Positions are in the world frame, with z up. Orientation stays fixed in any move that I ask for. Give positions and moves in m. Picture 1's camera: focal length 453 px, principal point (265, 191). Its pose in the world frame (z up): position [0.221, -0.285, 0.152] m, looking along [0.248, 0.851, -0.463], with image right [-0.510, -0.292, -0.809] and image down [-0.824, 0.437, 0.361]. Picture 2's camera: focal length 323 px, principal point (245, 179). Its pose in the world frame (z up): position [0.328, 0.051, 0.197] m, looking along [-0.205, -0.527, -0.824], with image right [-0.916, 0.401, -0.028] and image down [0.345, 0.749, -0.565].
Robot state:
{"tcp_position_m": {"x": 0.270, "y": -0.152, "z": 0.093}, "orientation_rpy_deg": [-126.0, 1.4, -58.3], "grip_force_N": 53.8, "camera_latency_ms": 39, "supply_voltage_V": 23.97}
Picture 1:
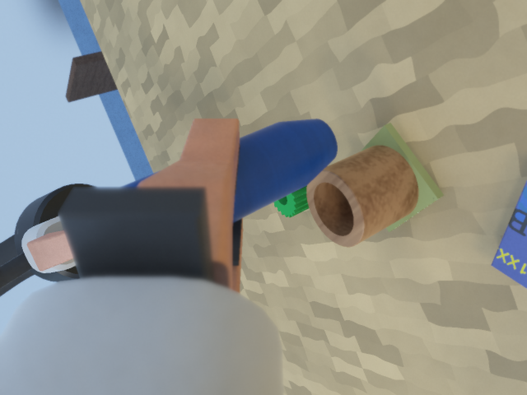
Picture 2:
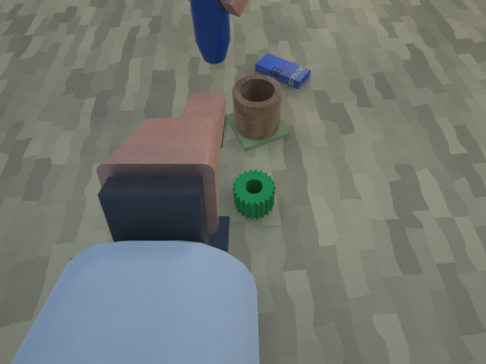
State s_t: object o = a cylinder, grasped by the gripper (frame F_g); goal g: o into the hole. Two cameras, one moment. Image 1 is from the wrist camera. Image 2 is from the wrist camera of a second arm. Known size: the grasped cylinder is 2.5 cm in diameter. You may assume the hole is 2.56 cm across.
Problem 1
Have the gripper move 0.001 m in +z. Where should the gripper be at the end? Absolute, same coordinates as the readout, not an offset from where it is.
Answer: {"x": 0.270, "y": -0.152, "z": 0.094}
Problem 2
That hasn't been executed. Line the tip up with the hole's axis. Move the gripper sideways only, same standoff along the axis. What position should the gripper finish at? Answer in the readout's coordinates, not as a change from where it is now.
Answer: {"x": 0.251, "y": -0.117, "z": 0.093}
